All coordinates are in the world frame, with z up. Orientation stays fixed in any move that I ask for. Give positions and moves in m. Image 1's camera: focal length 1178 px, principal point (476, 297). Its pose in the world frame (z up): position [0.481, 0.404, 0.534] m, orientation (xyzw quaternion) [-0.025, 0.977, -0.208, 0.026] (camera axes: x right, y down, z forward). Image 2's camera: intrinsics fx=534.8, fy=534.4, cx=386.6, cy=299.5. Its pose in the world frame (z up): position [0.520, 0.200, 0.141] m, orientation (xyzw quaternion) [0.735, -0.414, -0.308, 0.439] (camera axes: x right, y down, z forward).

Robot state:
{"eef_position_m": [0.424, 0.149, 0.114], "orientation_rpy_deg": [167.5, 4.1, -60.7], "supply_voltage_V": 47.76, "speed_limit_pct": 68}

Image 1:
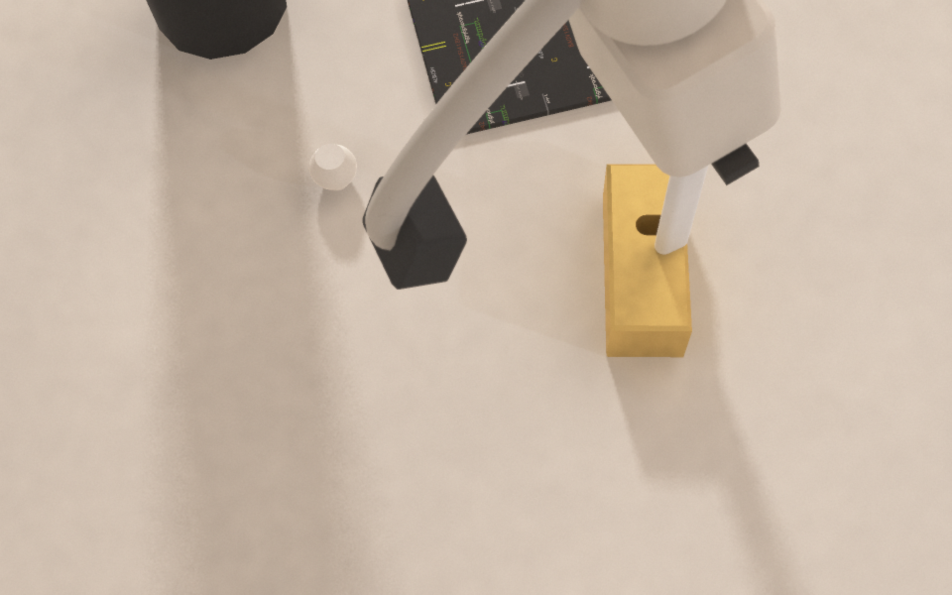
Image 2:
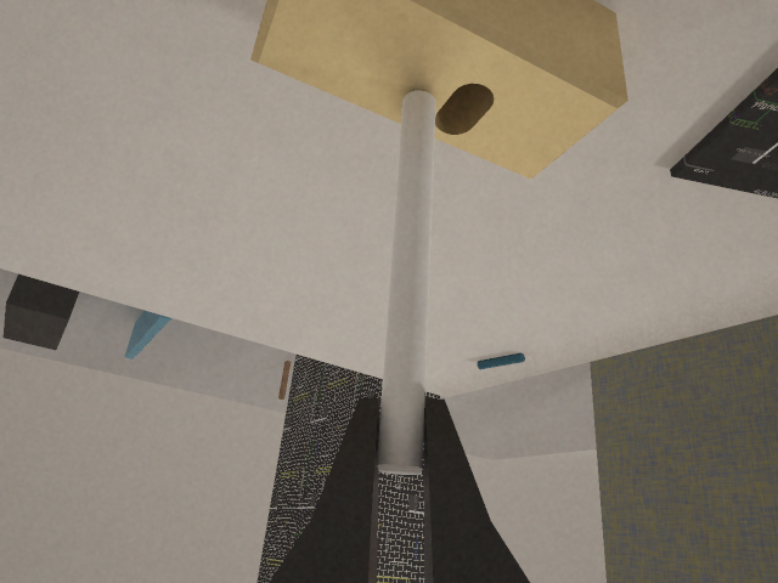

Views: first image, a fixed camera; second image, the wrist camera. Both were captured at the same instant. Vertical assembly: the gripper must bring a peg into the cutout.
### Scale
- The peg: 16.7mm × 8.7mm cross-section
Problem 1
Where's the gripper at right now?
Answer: [0.424, 0.149, 0.114]

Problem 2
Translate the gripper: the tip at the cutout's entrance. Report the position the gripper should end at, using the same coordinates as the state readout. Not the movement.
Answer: [0.431, 0.140, 0.114]
